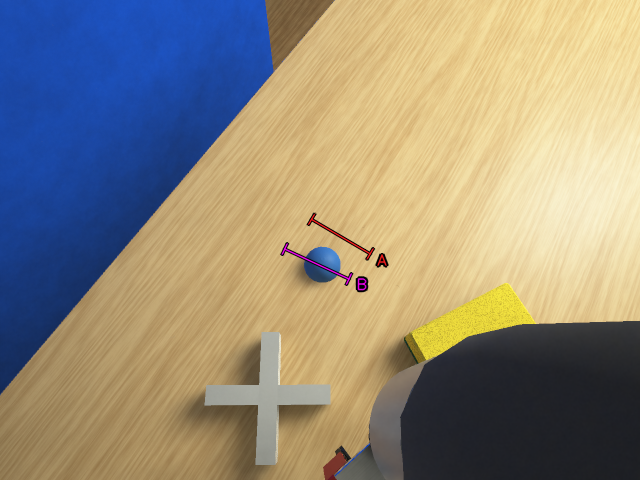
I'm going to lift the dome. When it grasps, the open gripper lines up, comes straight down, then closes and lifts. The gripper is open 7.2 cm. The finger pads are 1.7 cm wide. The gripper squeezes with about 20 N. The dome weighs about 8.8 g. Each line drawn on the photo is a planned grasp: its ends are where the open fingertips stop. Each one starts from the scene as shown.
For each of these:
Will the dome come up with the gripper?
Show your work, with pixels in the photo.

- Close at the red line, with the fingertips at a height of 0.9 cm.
Open fingertips: (311, 219) and (370, 253)
Way in: clear.
Between the pads: nothing. They close 0.9 cm to the side of it.
Answer: No

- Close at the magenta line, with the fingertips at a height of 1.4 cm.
Open fingertips: (284, 249) and (348, 278)
Way in: clear.
The fingers overlap it by 0.5 cm from their tips.
They meet a corner or a slope.
That's too steep for friction to hold.
Answer: No
